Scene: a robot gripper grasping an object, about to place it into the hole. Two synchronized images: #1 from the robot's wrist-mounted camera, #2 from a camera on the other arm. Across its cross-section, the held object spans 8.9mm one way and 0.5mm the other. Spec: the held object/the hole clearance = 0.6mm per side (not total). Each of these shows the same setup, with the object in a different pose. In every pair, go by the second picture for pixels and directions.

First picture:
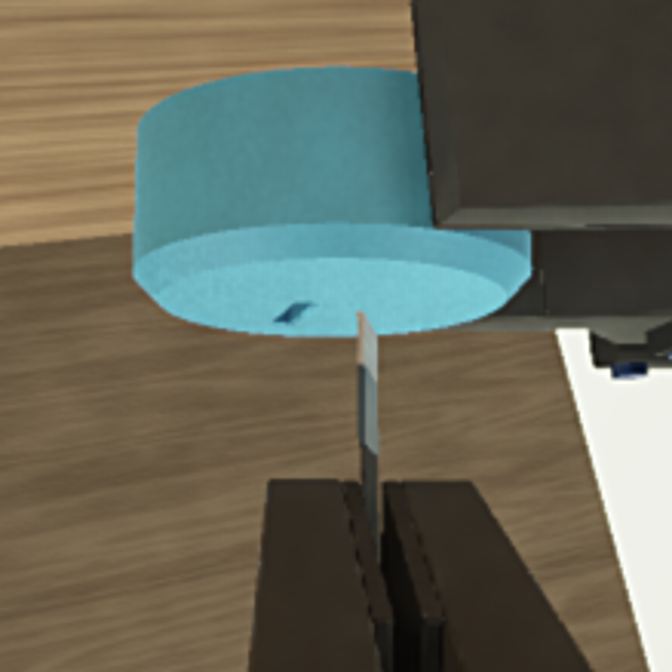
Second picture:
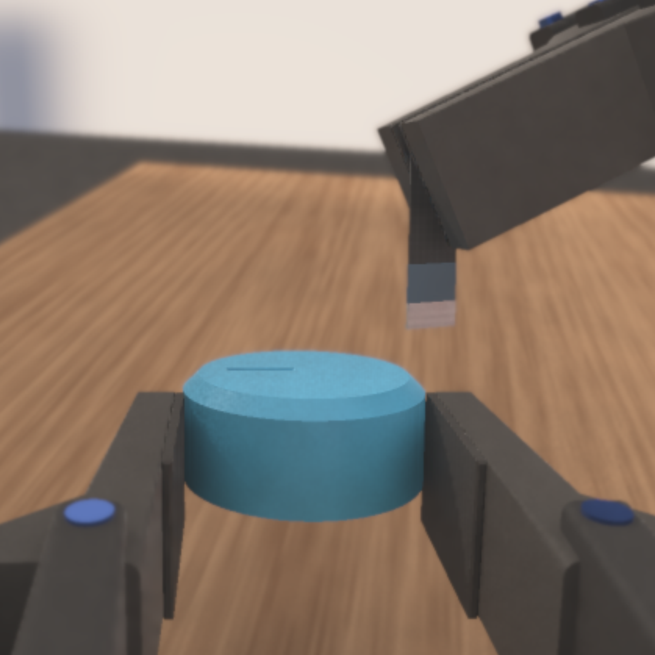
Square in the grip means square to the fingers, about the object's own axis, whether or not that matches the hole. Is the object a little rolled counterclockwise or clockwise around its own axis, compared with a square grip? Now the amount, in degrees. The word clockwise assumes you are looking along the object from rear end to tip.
Counterclockwise, 12°
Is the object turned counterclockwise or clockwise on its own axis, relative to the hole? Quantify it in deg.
Counterclockwise, 24°
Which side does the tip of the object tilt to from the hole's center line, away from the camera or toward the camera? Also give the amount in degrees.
0°
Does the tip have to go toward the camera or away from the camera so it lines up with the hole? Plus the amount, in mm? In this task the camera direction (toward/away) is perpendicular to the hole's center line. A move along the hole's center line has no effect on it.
Toward, 4.6 mm
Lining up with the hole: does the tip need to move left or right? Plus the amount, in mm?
Left, 26.1 mm
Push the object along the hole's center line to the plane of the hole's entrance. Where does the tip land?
[429, 367]
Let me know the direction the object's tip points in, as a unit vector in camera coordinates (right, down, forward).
[0.00, 1.00, 0.10]

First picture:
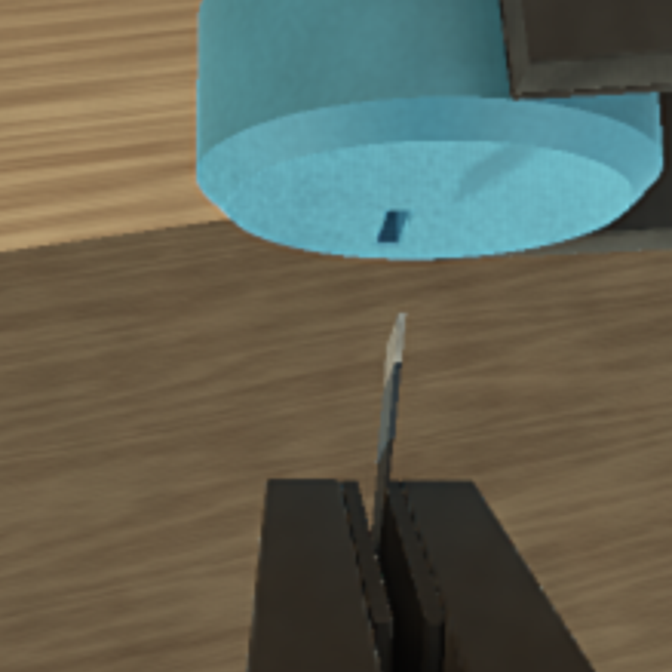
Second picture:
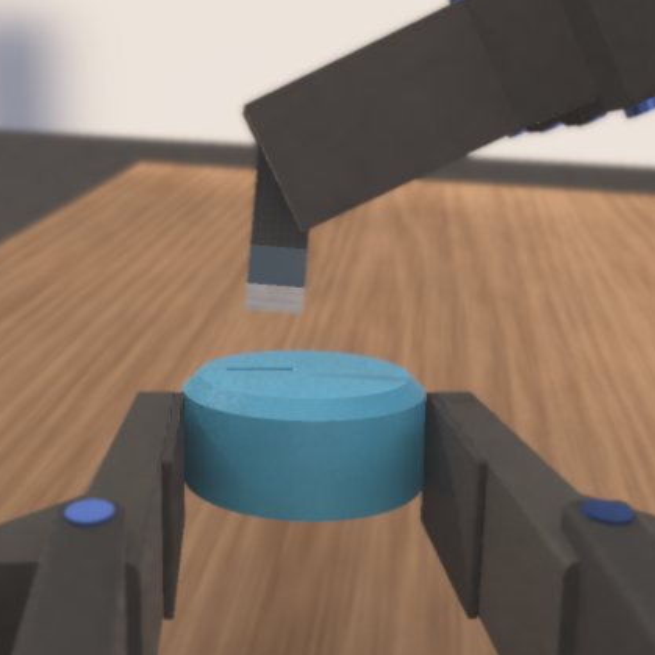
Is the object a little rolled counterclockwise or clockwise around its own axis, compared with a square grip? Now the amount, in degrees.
0°
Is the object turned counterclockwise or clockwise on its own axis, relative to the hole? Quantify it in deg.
0°
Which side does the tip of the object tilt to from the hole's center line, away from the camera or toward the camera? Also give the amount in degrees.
Toward, 7°
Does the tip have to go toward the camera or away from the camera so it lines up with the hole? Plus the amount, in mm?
Toward, 0.3 mm
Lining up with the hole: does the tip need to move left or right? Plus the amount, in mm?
Left, 2.0 mm
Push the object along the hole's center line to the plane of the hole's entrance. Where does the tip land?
[273, 368]
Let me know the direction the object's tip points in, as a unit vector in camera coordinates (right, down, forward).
[-0.08, 1.00, -0.02]

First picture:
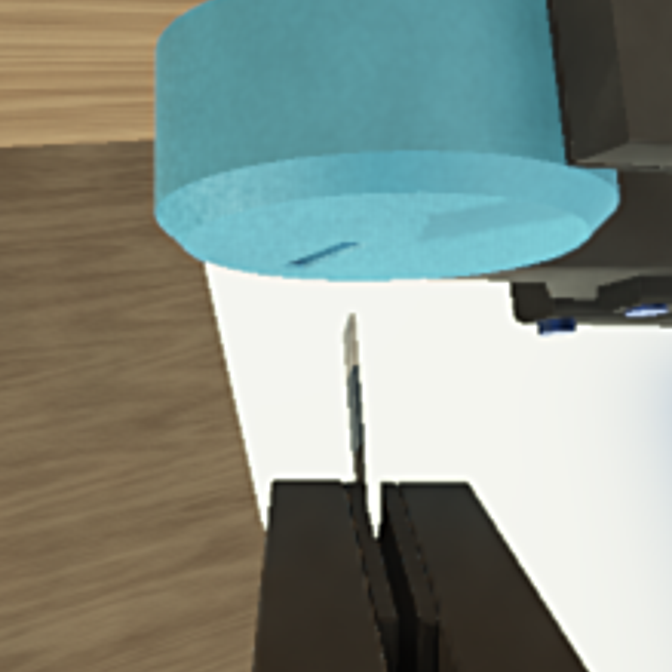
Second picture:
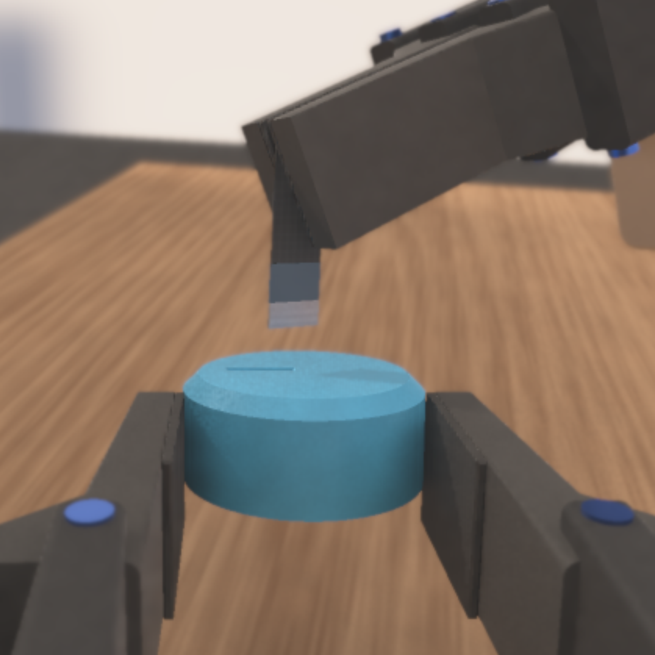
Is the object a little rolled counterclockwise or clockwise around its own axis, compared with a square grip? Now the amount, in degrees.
Counterclockwise, 1°
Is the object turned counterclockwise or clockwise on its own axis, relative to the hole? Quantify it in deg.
Counterclockwise, 28°
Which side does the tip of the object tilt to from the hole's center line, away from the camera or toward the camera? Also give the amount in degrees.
Away, 2°
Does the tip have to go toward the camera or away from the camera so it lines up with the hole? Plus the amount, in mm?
Toward, 1.1 mm
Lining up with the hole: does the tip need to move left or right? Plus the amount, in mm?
Left, 5.0 mm
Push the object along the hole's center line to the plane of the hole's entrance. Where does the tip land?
[292, 367]
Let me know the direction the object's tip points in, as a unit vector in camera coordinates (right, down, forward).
[-0.04, 0.99, 0.13]

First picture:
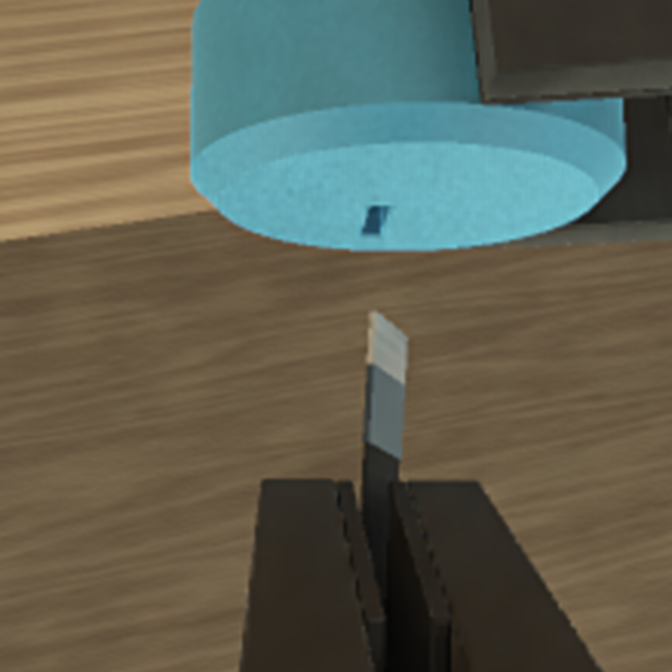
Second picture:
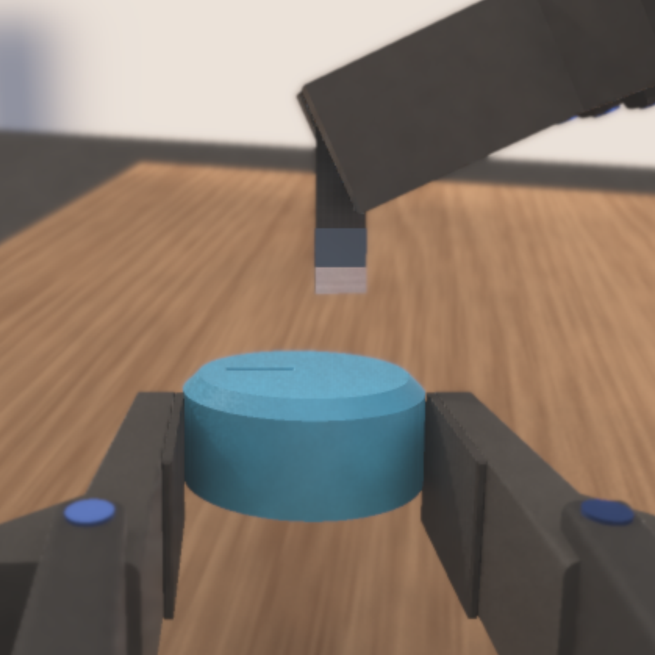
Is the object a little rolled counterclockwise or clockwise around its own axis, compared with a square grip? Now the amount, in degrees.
Counterclockwise, 22°
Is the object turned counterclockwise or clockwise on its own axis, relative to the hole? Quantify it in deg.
Counterclockwise, 22°
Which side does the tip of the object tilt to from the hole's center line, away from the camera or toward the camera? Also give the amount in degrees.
Toward, 4°
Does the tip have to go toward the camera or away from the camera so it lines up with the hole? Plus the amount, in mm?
Toward, 1.3 mm
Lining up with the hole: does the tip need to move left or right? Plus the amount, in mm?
Left, 12.2 mm
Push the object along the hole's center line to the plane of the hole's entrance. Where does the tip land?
[339, 368]
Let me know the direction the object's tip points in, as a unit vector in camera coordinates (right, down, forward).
[0.00, 1.00, 0.02]
